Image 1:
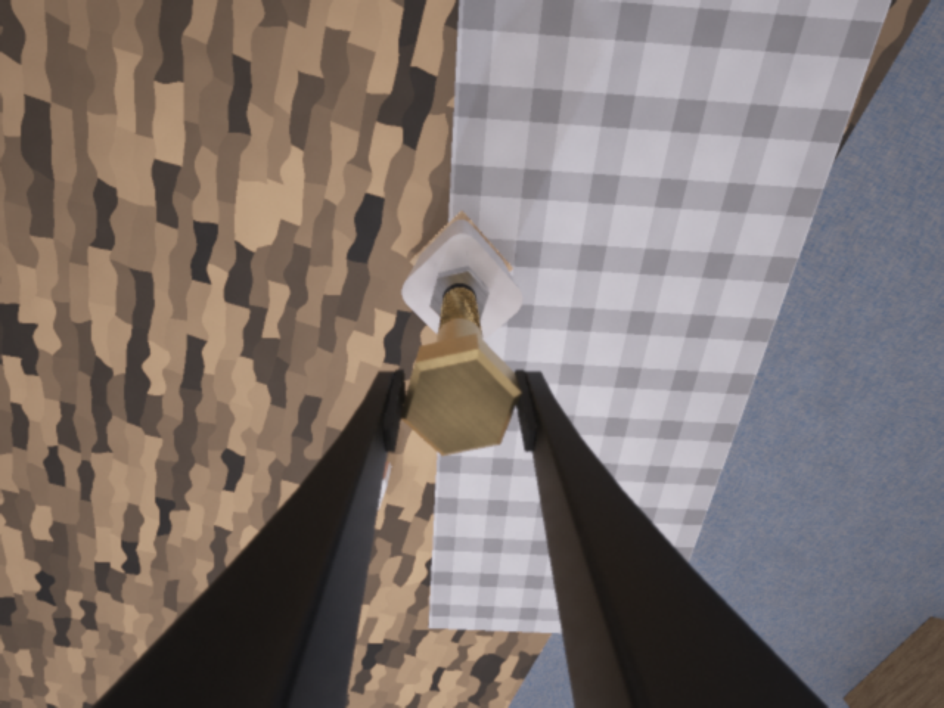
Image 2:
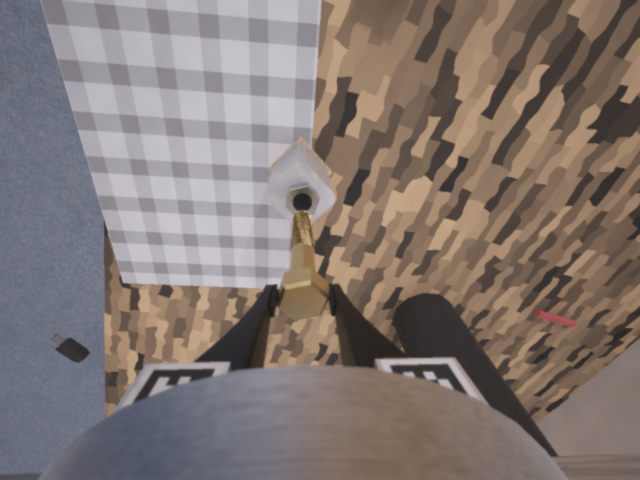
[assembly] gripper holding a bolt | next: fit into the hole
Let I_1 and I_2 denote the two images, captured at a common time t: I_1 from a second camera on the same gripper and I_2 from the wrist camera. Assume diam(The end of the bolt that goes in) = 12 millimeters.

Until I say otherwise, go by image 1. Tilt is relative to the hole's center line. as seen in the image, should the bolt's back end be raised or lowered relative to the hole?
it should be lowered.

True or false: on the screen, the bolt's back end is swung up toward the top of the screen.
True

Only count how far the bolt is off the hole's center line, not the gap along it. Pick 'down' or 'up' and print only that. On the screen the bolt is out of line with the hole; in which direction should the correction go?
down
